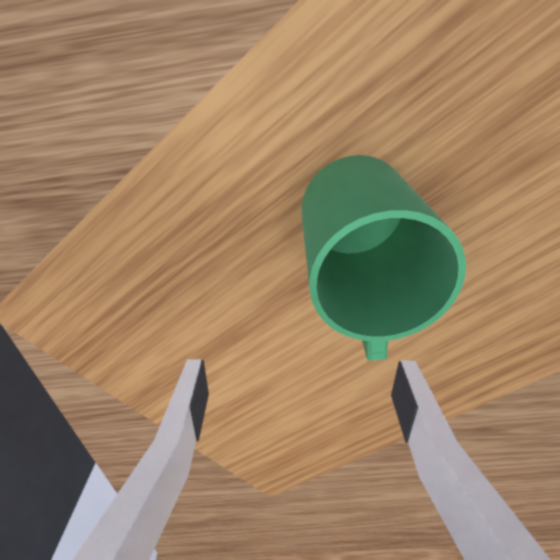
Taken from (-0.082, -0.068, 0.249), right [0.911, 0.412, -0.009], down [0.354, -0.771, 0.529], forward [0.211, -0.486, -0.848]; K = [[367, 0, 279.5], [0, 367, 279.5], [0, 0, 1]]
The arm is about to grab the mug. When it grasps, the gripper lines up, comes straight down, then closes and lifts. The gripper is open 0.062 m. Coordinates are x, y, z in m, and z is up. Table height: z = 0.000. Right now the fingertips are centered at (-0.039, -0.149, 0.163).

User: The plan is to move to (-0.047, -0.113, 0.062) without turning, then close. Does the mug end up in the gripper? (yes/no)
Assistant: no

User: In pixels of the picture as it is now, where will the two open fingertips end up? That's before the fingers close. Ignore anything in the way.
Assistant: (248, 179) and (369, 179)

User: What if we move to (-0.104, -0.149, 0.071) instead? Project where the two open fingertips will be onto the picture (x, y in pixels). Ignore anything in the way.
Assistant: (115, 202) and (238, 202)

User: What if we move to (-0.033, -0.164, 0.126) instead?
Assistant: (223, 339) and (364, 340)

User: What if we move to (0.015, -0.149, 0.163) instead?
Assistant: (348, 421) and (521, 422)

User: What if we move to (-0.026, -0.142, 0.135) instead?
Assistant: (257, 321) and (415, 322)

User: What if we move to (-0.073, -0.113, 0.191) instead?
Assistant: (72, 317) and (385, 318)

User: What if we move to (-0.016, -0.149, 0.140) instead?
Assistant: (271, 351) and (428, 351)

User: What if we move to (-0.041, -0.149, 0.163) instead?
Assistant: (200, 375) and (389, 376)

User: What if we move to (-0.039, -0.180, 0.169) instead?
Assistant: (176, 444) and (350, 446)
